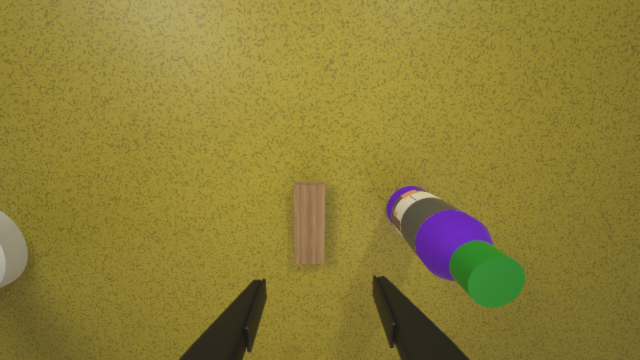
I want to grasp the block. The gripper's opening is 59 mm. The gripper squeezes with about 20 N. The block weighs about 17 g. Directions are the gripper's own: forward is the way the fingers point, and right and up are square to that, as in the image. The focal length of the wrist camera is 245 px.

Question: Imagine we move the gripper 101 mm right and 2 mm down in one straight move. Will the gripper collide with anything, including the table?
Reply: Yes
